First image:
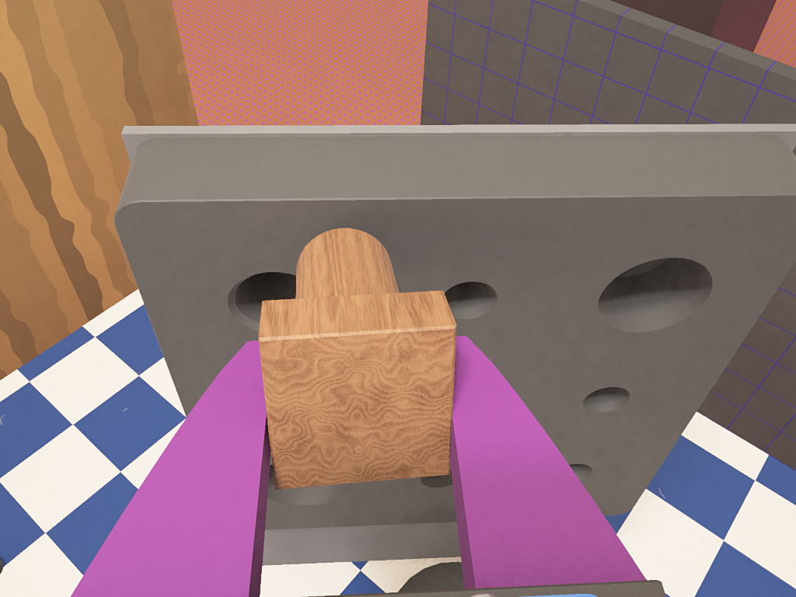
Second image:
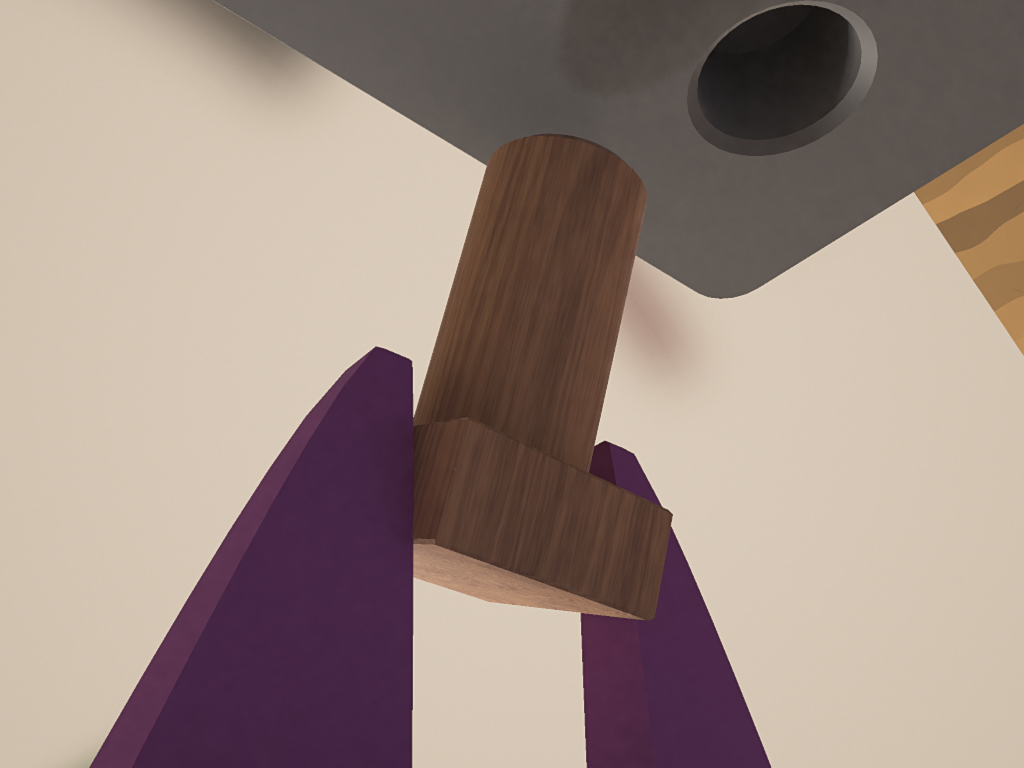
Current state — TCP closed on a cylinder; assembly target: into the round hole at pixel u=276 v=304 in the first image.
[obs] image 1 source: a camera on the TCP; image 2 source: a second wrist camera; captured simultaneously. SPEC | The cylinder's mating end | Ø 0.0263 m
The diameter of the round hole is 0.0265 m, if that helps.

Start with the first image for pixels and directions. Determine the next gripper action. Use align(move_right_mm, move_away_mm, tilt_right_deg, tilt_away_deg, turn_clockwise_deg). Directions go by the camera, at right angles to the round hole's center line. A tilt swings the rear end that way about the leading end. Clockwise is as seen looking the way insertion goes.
align(-19.4, 30.5, -2, 21, 0)
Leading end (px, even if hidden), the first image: (344,269)
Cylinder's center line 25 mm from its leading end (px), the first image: (349,312)
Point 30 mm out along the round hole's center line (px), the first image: (270,383)
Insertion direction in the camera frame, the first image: [-0.06, -0.75, 0.66]
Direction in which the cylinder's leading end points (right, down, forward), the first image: [-0.13, -0.46, 0.88]
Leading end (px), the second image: (568,177)
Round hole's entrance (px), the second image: (780,85)
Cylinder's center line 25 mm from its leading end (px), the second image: (533,315)
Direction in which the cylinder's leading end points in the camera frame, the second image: [0.23, -0.91, 0.33]
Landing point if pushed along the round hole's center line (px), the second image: (562,126)
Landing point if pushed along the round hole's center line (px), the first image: (344,239)
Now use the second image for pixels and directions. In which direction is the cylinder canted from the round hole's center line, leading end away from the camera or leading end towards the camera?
Towards
